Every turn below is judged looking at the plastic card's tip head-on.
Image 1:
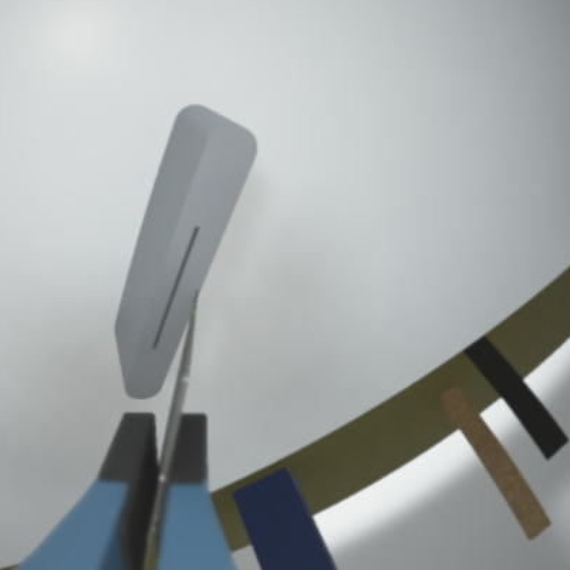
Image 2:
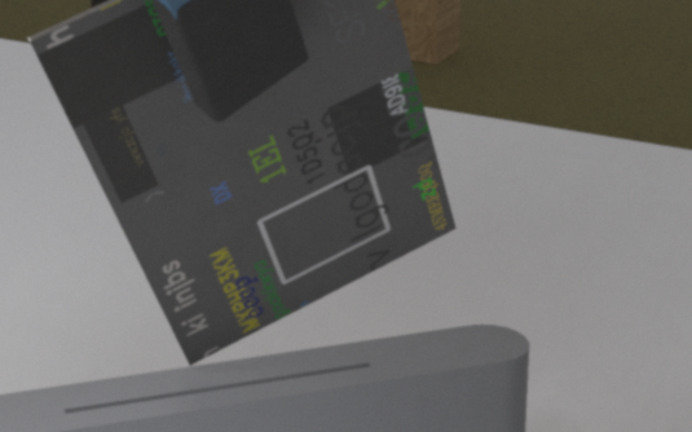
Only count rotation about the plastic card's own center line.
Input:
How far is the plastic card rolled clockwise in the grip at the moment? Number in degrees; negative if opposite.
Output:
-13
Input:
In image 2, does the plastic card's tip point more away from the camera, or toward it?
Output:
Away
